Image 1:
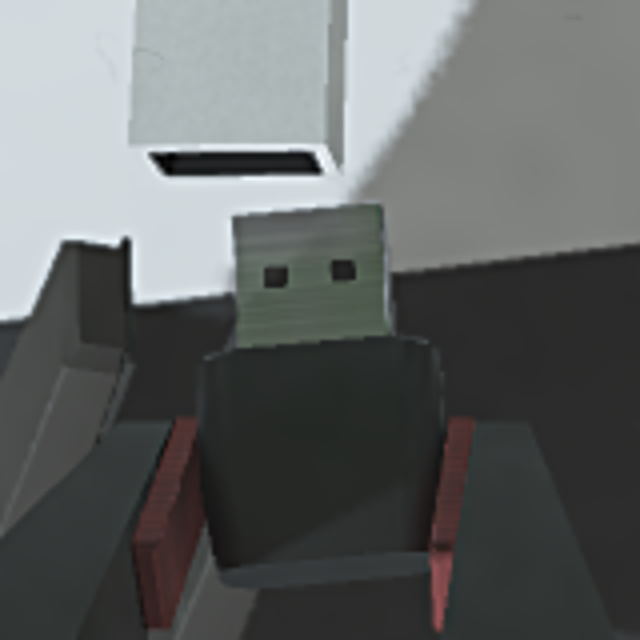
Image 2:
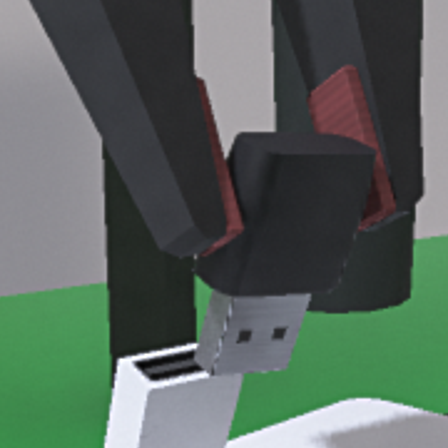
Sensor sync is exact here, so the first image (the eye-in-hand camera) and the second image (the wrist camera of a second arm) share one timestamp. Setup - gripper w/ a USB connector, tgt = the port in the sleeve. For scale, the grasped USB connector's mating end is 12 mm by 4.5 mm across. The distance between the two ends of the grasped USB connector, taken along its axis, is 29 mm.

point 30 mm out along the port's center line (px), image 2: [226, 147]
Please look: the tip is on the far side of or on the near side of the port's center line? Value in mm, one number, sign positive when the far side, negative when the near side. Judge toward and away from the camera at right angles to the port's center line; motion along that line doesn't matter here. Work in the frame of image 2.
-1.4
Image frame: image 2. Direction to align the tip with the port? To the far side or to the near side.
far side
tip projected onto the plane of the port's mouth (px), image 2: [236, 380]
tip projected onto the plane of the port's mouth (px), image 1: [310, 189]
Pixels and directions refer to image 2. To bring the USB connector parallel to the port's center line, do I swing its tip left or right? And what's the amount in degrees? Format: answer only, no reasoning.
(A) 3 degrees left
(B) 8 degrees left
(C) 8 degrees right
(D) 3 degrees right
D
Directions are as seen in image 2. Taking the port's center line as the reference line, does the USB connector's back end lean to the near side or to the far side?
far side
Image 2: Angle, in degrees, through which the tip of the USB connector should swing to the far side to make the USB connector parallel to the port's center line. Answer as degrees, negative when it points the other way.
5
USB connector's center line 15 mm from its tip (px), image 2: [272, 258]
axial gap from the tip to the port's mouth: 2.4 mm
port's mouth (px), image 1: [237, 163]
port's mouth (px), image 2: [181, 363]
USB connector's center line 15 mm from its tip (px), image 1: [320, 394]
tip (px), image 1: [309, 217]
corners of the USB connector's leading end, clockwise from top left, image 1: [229, 213], [381, 199], [387, 221], [240, 234]
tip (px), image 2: [239, 365]
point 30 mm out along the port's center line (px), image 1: [221, 540]
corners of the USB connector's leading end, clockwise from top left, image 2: [191, 360], [267, 354], [287, 370], [210, 377]
